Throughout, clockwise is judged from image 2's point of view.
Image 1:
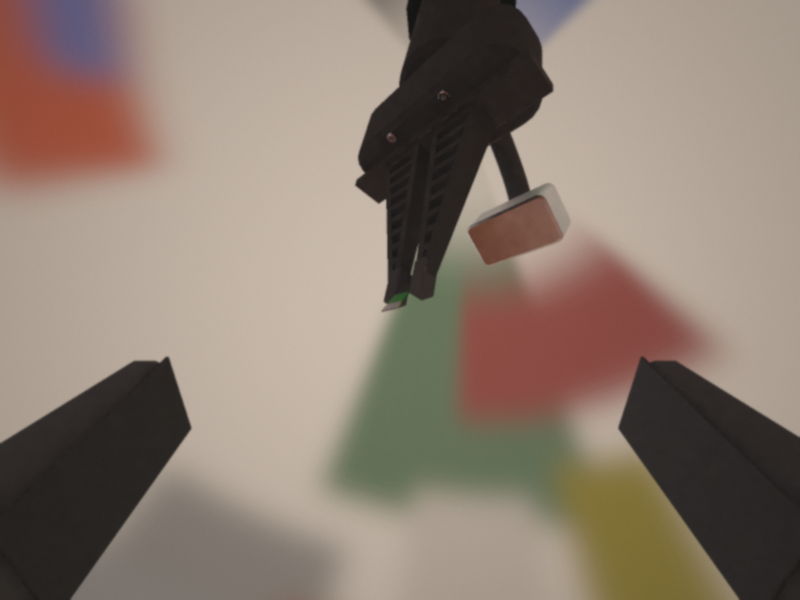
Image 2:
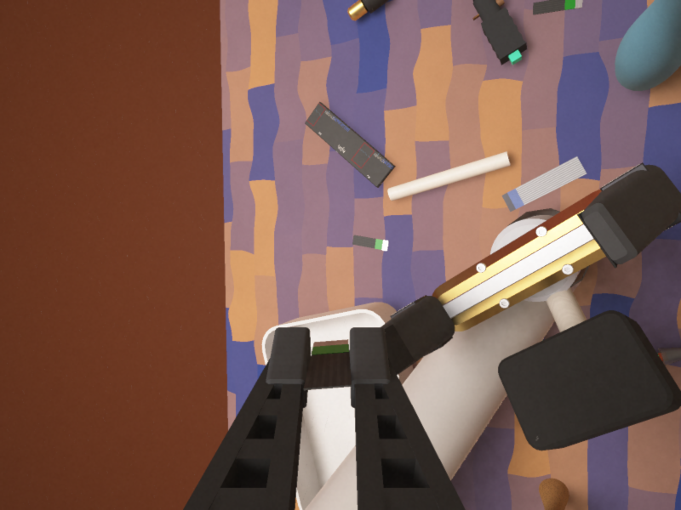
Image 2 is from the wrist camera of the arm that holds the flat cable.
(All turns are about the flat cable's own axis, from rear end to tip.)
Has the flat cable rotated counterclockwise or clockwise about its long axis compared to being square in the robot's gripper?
Counterclockwise

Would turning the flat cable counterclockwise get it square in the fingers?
No
